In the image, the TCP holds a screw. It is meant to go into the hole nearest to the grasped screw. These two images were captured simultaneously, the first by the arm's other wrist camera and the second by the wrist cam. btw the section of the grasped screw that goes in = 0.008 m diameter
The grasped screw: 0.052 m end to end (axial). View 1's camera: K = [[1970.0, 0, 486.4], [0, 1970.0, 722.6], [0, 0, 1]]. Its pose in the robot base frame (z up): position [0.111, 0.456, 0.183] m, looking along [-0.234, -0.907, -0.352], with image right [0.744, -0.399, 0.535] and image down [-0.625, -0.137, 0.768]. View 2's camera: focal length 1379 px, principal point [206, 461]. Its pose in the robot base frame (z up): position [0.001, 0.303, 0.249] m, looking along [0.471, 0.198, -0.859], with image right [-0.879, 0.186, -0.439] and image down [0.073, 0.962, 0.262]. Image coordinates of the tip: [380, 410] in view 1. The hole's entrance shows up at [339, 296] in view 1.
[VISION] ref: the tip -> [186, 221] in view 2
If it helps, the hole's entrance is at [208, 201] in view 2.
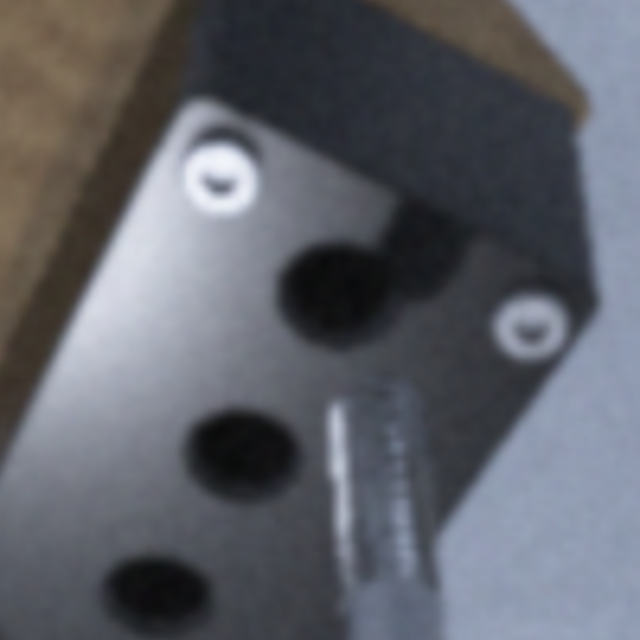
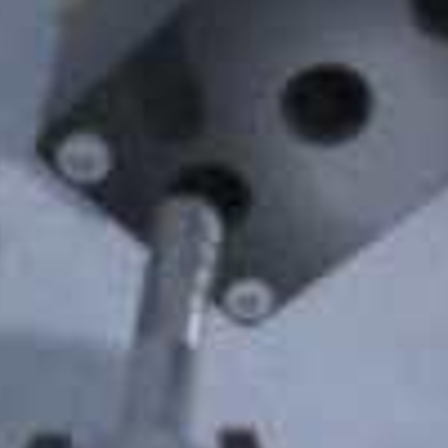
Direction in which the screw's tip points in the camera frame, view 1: [-0.08, -0.70, 0.71]
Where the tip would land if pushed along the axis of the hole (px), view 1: [381, 333]
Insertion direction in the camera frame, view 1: [-0.03, -0.71, 0.71]
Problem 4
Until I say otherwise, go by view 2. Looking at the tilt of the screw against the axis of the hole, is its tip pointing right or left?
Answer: Right
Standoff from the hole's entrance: 12 mm
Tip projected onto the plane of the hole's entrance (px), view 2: [190, 169]
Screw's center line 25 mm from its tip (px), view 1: [392, 599]
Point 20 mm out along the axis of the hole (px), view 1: [334, 430]
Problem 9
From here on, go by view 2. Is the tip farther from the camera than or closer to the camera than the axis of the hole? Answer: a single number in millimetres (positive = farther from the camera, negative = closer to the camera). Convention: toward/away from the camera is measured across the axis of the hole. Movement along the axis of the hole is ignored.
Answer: -5
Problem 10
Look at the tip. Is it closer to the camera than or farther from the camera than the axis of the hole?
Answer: Closer
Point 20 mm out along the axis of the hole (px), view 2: [203, 295]
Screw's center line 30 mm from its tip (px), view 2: [161, 381]
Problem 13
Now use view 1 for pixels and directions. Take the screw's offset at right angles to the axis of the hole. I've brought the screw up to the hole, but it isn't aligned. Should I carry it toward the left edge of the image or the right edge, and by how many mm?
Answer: The left edge, 4 mm
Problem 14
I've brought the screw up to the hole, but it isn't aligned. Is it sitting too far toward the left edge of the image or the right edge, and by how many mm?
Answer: The right edge, 4 mm
